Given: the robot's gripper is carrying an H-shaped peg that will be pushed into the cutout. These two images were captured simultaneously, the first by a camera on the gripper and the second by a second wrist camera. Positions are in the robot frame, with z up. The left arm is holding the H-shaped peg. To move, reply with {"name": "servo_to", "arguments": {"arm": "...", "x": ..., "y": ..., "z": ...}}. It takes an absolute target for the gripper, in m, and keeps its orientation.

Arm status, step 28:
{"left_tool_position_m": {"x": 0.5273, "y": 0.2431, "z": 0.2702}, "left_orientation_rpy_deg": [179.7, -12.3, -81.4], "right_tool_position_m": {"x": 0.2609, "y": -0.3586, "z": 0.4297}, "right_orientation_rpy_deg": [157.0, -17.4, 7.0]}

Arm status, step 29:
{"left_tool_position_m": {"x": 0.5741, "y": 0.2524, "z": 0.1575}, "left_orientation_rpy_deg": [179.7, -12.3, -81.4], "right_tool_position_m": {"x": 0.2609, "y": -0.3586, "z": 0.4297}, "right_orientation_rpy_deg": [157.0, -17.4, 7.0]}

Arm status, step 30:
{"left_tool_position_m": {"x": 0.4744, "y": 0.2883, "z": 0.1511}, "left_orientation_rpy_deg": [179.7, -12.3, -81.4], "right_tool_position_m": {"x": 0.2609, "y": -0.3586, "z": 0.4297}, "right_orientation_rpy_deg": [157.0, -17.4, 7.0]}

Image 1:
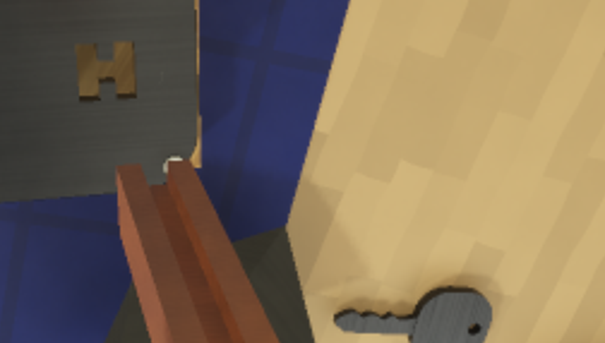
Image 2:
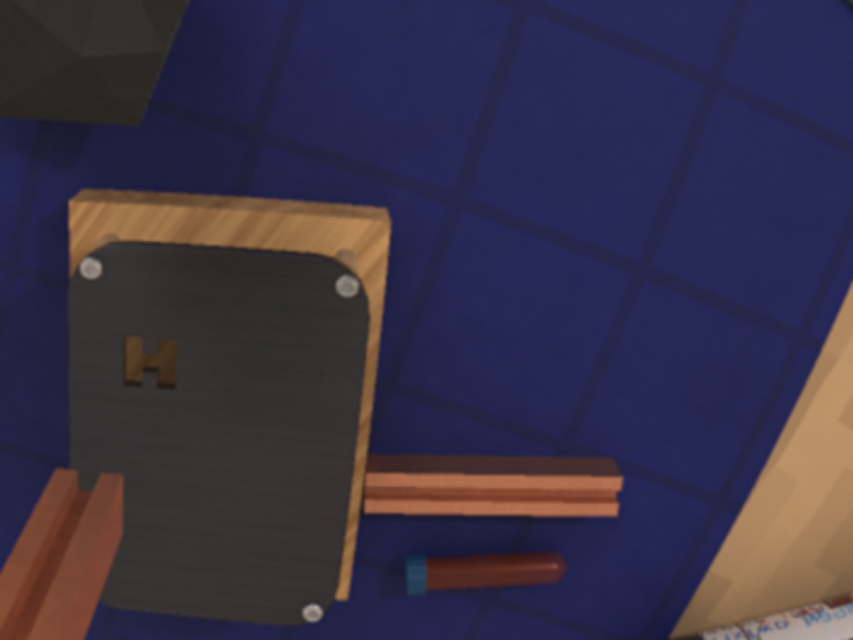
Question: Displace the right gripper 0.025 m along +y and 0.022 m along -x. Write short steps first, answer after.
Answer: Now at {"x": 0.2609, "y": -0.3586, "z": 0.4297}
Move by {"x": -0.0220, "y": 0.0250, "z": 0.0000}
x: 0.2609 - 0.0220 = 0.2389
y: -0.3586 + 0.0250 = -0.3336
z: 0.4297 + 0.0000 = 0.4297
Final answer: {"name": "servo_to", "arguments": {"arm": "right", "x": 0.2389, "y": -0.3336, "z": 0.4297}}
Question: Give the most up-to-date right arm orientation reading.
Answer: [157.0, -17.4, 7.0]
